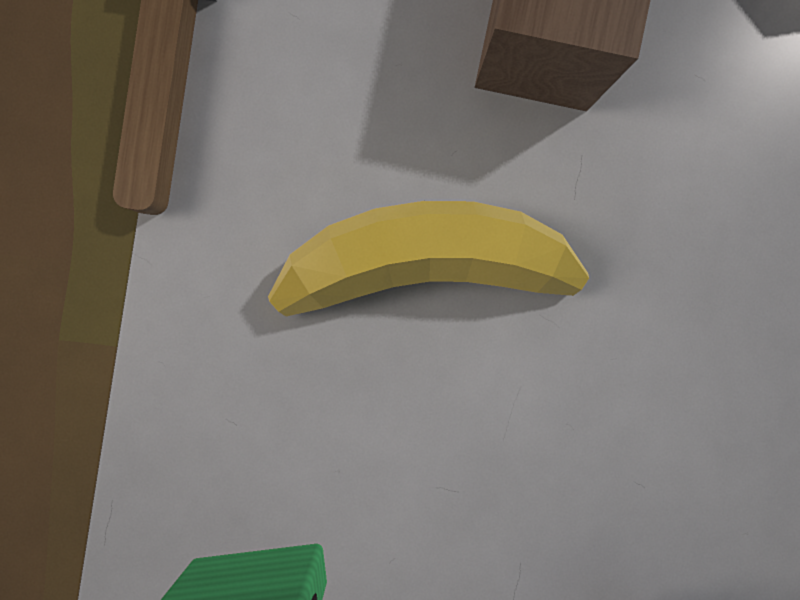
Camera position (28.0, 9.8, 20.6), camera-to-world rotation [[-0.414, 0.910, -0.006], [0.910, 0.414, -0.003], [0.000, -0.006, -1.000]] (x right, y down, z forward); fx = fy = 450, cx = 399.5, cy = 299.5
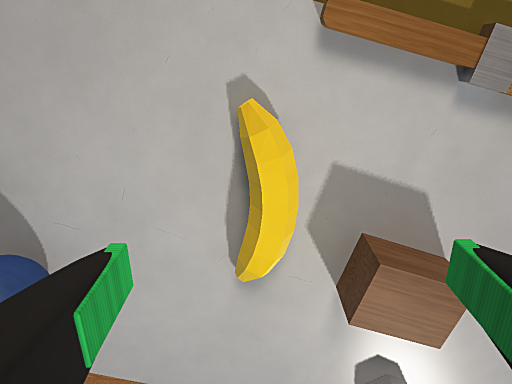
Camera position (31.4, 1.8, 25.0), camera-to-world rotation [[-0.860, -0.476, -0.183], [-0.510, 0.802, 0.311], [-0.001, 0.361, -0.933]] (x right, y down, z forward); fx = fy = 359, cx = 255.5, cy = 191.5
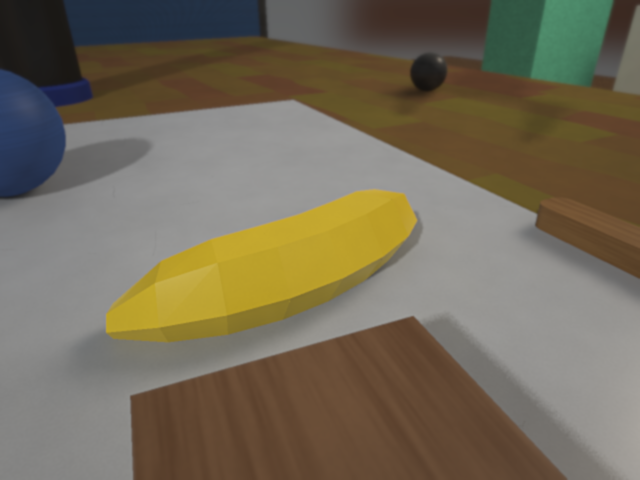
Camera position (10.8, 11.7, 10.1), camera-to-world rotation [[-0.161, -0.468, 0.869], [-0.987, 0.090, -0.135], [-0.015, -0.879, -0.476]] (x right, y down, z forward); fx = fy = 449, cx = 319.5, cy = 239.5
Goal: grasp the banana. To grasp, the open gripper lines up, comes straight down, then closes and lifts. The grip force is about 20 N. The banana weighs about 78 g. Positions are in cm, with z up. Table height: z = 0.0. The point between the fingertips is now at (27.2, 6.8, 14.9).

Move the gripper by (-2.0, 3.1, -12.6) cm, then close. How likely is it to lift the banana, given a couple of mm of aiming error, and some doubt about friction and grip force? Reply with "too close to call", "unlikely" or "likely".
too close to call

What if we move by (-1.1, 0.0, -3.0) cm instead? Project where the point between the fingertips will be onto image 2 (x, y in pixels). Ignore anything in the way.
(305, 234)

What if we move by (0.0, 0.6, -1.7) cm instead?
(276, 251)

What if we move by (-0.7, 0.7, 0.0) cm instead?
(295, 287)

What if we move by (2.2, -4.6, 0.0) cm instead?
(311, 103)
